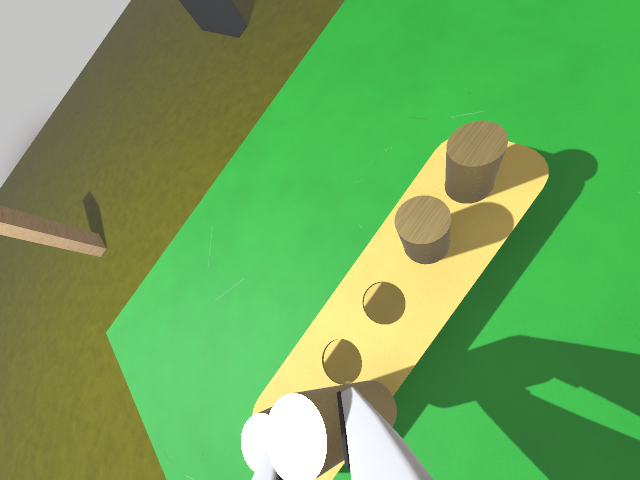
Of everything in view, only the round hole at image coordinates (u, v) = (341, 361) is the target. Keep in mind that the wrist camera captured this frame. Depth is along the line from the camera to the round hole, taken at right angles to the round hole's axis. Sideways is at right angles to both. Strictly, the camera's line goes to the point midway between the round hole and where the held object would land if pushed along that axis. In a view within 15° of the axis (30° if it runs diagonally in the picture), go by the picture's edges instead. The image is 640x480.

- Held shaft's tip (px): (373, 406)
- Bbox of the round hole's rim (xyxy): [321, 338, 362, 384]
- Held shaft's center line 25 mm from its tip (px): (346, 416)
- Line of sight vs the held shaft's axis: 23°
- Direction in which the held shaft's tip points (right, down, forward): [0.55, 0.33, 0.77]
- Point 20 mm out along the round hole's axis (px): (325, 365)
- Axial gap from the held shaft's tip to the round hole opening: 4.1 mm
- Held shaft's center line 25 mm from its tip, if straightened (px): (356, 424)

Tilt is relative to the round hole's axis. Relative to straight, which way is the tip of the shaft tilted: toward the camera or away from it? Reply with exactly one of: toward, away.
toward

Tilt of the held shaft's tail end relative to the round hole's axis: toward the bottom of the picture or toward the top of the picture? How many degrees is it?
8° up

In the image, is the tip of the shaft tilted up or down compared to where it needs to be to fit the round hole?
down

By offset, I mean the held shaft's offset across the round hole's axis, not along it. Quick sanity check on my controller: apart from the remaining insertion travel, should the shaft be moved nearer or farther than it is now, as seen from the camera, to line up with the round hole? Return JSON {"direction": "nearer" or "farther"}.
{"direction": "farther"}
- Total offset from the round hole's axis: 21.8 mm
